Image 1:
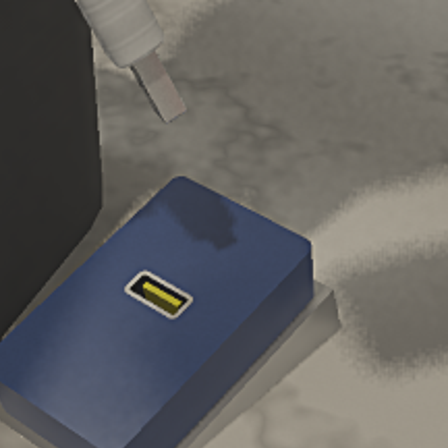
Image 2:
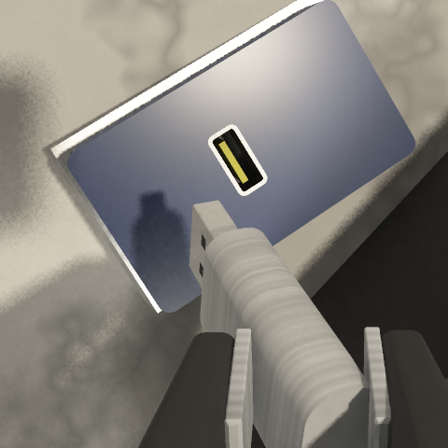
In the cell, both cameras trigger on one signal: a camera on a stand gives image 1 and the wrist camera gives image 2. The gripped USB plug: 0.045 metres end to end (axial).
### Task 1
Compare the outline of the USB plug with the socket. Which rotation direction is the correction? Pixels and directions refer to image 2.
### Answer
Counterclockwise
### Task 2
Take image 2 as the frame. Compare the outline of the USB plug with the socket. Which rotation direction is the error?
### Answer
Clockwise
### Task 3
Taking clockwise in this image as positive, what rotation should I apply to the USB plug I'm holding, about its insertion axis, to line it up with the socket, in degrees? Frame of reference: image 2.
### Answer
-28.8°
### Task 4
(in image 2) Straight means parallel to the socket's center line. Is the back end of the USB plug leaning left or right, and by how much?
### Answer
Right, 14.0°
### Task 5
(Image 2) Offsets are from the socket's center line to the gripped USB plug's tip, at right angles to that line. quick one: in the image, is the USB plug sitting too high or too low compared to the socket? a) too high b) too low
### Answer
b
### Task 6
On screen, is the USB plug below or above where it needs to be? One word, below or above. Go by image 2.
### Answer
below
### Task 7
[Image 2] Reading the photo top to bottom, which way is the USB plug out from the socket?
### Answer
Toward the bottom
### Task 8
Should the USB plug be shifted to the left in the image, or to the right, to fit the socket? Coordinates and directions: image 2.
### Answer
It should be shifted to the right.
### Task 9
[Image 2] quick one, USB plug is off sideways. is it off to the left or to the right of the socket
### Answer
to the left
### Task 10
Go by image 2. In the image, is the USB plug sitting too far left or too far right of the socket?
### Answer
Left
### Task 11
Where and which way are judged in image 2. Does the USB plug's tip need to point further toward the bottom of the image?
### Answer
Yes
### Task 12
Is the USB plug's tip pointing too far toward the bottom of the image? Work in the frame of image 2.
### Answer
No
